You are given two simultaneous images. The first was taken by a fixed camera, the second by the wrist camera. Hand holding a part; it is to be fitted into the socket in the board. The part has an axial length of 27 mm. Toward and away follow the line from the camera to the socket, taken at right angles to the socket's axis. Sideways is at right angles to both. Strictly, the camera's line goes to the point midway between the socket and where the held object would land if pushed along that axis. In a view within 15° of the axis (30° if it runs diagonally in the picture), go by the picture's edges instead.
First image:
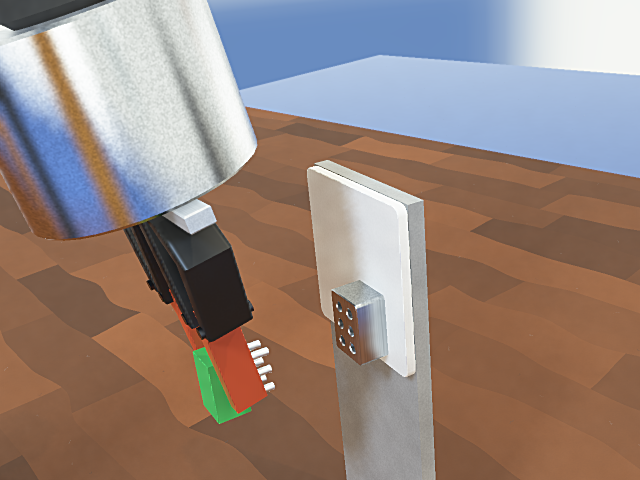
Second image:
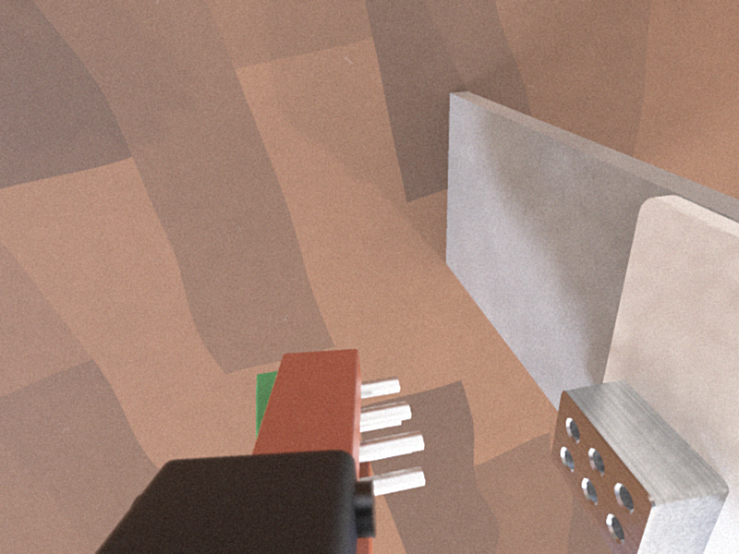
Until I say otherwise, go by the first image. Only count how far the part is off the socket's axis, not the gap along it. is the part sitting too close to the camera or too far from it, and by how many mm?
too far from the camera, 15 mm
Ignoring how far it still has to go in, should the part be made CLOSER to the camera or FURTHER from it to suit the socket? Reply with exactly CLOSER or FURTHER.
CLOSER
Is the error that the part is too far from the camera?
Yes
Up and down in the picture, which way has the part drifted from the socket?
Down
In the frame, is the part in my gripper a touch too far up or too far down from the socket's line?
down
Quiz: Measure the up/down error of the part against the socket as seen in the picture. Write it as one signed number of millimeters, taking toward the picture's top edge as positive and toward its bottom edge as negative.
-3 mm
